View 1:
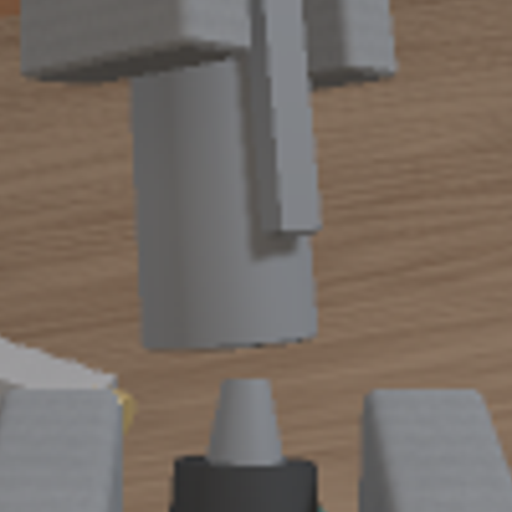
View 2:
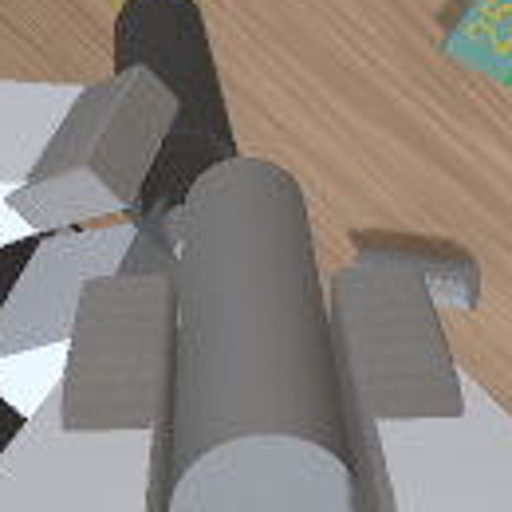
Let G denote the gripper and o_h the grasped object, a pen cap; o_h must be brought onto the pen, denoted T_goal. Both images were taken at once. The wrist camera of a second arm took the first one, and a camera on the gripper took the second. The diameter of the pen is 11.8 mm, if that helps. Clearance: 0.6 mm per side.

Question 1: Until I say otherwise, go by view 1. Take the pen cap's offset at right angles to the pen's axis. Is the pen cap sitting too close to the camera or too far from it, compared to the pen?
Too far
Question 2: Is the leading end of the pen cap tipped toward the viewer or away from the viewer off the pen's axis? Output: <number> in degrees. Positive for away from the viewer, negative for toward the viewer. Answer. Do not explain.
4
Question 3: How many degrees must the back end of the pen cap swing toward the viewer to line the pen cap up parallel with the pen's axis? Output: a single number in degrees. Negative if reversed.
-4
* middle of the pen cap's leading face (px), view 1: (230, 342)
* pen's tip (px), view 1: (245, 378)
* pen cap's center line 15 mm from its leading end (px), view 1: (218, 164)
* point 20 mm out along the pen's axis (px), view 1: (247, 118)
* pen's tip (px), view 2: (189, 250)
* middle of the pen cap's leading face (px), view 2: (245, 210)
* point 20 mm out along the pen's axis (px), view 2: (205, 369)
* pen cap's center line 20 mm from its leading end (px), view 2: (252, 323)
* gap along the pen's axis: 2.6 mm
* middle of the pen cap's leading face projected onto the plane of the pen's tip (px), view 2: (242, 199)
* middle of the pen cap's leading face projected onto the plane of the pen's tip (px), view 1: (229, 374)
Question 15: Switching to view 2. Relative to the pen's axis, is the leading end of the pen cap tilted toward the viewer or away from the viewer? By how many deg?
2 degrees away
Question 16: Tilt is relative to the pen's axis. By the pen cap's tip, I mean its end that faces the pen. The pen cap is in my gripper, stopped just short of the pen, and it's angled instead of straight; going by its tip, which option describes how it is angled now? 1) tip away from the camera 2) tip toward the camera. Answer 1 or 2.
1
